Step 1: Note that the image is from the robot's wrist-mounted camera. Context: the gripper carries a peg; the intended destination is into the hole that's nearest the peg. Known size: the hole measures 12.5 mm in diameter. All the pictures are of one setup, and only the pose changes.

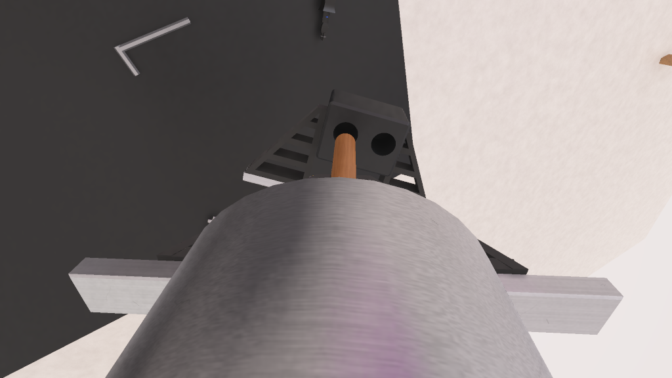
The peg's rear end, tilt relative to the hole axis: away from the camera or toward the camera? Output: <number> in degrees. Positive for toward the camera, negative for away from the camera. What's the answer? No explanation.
0.0
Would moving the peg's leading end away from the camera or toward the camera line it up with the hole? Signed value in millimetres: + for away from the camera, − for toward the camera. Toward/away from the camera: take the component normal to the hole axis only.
0.0
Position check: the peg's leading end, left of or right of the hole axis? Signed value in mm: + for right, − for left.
0.0
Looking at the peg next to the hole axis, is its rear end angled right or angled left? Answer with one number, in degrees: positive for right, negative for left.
0.0
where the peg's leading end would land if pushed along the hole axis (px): (345, 134)
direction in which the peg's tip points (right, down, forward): [0.04, -0.51, 0.86]

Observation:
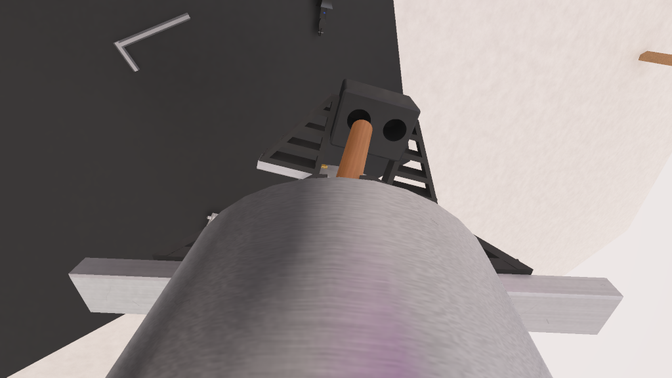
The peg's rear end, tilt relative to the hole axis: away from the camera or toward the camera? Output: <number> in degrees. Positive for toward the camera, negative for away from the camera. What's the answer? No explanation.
-8.8
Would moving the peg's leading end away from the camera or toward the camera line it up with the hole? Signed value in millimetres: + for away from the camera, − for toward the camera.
4.0
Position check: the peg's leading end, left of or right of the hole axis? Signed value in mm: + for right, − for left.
0.8
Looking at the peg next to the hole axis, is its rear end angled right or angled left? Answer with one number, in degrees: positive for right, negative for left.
-13.1
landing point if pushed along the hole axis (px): (359, 113)
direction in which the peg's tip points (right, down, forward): [0.20, -0.66, 0.73]
